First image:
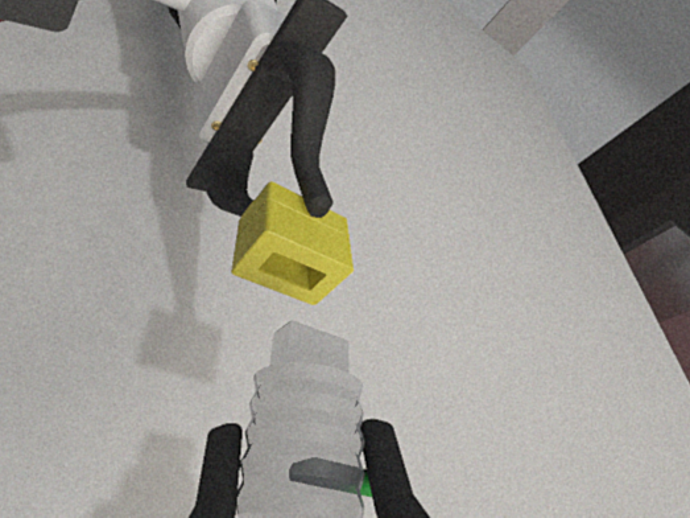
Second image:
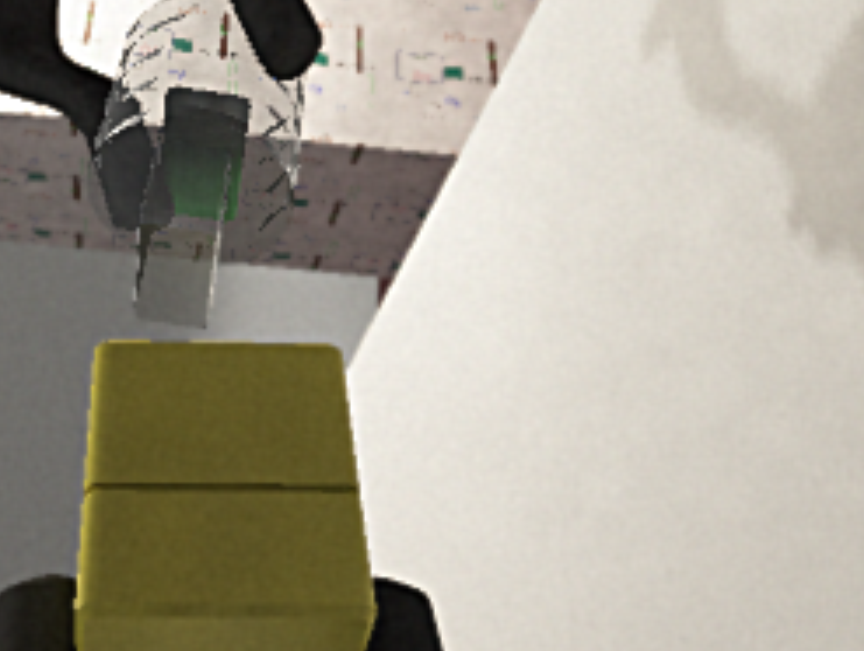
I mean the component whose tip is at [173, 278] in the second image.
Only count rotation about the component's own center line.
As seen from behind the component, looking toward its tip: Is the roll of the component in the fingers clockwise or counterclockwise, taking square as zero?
clockwise
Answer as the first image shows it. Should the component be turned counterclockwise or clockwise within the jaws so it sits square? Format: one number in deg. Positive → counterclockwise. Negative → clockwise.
29
